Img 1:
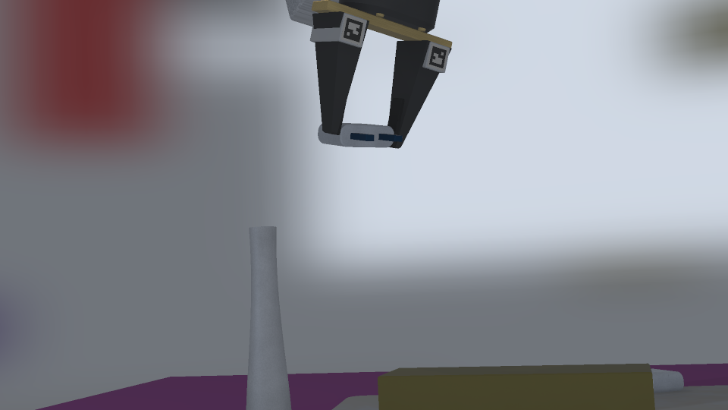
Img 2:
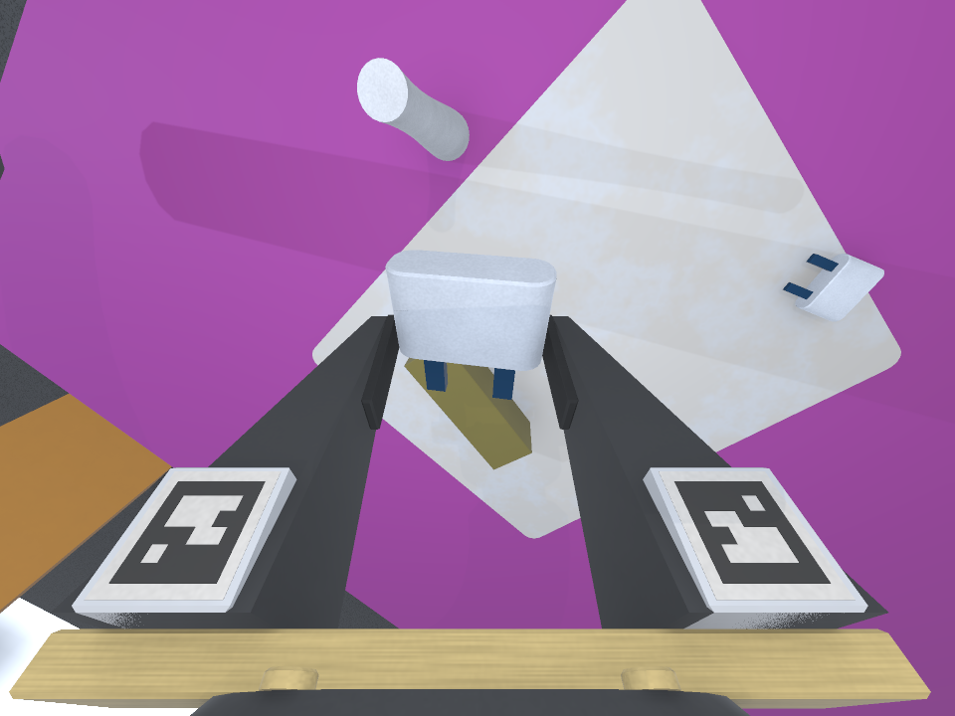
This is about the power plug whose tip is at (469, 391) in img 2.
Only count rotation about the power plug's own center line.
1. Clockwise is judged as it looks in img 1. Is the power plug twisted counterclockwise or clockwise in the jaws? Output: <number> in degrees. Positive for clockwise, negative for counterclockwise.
-9
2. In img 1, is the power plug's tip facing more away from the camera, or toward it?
Toward
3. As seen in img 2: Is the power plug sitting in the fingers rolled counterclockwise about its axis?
No
